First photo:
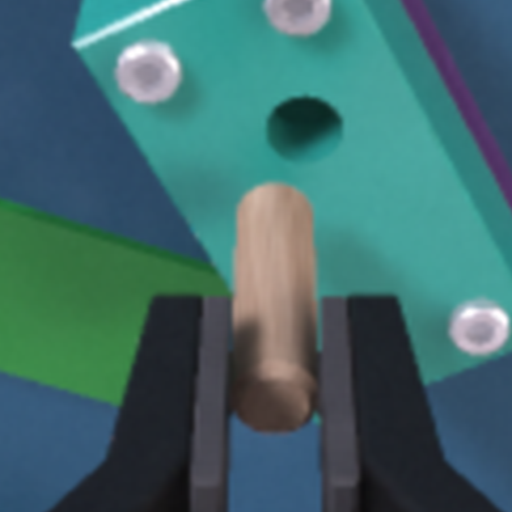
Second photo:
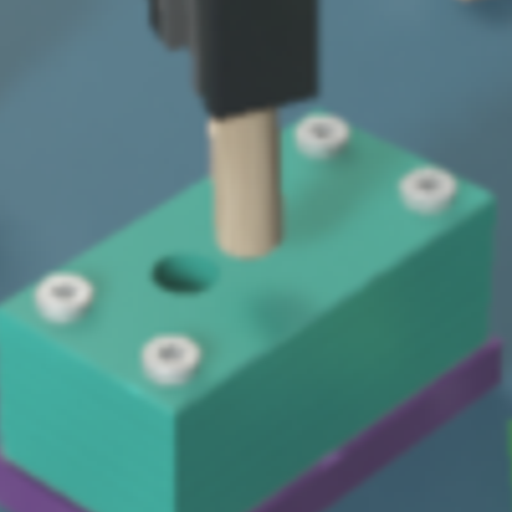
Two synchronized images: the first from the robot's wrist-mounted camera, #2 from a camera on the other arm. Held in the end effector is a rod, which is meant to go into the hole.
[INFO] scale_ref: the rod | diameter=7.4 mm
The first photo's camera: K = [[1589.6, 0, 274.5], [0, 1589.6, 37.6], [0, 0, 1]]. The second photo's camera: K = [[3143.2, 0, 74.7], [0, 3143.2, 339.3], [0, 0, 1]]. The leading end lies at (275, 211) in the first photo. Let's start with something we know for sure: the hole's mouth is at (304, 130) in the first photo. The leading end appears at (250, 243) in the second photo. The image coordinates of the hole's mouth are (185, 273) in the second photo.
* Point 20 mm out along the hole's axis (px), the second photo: (183, 123)
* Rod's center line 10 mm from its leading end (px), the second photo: (247, 168)
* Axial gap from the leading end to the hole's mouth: 4.5 mm
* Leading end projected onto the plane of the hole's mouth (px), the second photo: (250, 276)
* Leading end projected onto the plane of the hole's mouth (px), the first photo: (275, 186)

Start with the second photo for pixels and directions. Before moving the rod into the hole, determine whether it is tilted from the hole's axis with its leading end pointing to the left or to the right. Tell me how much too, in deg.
2° right

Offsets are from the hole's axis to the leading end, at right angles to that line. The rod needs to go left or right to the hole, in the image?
Left

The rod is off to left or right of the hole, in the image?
Right
